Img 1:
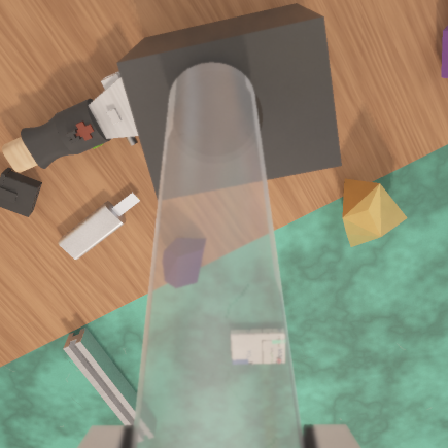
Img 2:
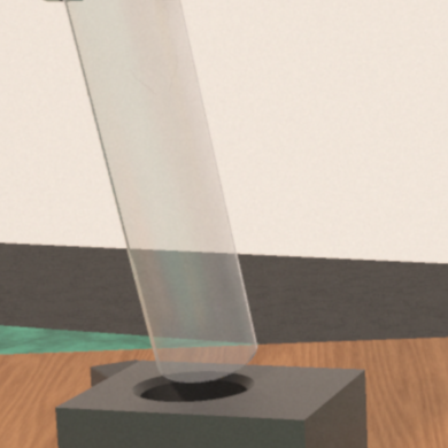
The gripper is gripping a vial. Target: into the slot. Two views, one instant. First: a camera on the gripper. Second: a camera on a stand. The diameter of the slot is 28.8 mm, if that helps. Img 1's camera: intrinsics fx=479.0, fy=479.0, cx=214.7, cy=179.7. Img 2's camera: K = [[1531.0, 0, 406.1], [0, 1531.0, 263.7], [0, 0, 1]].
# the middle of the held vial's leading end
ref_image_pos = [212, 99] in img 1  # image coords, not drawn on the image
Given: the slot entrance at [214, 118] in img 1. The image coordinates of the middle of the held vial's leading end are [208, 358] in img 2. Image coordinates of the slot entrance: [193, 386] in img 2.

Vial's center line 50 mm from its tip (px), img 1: [213, 210]
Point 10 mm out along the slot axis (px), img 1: [214, 127]
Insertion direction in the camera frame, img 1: [0.01, -0.41, 0.91]
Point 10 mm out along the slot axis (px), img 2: [191, 349]
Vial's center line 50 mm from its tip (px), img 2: [168, 192]
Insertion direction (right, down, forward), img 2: [0.03, 0.98, 0.18]
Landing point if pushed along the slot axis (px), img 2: [209, 378]
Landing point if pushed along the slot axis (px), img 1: [212, 95]
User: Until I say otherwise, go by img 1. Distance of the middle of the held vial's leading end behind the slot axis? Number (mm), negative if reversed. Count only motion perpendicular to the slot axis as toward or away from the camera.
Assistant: -8.1
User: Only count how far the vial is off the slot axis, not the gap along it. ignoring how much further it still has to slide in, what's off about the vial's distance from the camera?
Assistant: it's too close
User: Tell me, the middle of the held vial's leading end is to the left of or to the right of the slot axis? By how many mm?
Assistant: Left, 1.2 mm
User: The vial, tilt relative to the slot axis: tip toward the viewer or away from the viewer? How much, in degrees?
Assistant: Toward, 18°
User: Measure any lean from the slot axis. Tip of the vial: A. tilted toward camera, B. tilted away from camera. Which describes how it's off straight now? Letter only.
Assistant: A
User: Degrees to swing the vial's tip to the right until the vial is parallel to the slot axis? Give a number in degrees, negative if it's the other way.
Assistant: 3
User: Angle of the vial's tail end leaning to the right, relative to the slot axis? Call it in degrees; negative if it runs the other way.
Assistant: 3
